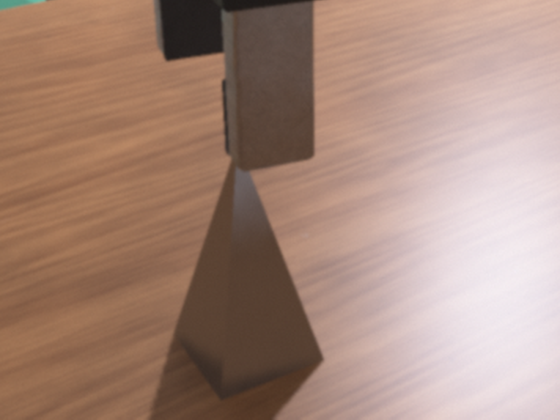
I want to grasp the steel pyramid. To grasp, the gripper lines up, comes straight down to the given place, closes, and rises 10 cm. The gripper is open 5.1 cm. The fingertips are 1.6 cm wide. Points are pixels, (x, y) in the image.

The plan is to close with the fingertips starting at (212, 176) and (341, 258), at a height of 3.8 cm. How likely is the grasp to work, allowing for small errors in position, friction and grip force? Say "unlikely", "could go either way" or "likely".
likely
